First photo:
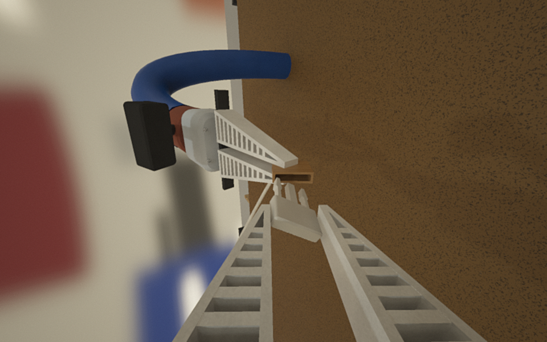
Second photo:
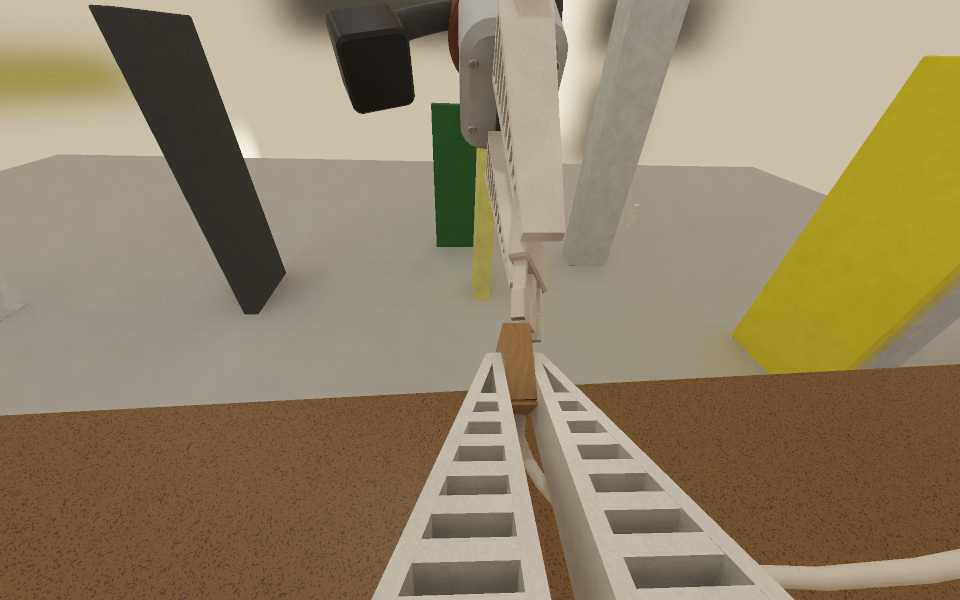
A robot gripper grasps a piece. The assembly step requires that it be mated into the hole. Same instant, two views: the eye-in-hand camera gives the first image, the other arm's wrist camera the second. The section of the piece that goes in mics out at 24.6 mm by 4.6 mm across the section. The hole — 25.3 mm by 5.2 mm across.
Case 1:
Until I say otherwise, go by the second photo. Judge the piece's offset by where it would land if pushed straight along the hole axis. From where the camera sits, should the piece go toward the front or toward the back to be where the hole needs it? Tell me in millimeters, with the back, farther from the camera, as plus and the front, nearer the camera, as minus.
+1.6 mm
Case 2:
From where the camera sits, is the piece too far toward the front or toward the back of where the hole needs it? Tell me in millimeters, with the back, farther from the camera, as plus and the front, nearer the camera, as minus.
-1.6 mm
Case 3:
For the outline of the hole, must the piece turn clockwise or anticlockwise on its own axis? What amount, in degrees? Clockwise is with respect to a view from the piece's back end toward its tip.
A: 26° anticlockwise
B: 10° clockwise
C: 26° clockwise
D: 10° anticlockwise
A
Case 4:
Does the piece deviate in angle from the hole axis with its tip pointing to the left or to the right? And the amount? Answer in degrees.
7° left
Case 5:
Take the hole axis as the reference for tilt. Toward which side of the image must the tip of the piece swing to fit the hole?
Right
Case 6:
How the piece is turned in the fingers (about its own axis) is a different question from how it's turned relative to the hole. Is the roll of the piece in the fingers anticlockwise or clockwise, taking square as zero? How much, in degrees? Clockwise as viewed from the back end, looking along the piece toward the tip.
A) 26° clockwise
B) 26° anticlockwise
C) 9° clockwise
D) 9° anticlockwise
A
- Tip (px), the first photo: (289, 185)
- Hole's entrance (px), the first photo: (293, 177)
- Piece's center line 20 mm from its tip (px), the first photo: (292, 204)
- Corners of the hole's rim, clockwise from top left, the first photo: (275, 173), (311, 174), (310, 181), (274, 180)
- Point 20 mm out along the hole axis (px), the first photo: (297, 191)
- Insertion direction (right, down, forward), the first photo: [-0.03, -0.38, 0.92]
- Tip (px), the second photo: (526, 330)
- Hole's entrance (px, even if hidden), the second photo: (510, 339)
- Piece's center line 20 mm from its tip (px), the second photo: (528, 281)
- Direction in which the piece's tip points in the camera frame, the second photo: [-0.10, 0.88, -0.47]
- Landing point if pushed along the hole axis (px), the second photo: (527, 337)
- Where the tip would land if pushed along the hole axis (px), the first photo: (288, 184)
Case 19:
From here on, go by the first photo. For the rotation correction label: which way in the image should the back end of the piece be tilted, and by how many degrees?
Right, 2°
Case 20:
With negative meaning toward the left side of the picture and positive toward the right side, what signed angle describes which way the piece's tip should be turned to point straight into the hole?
-2°
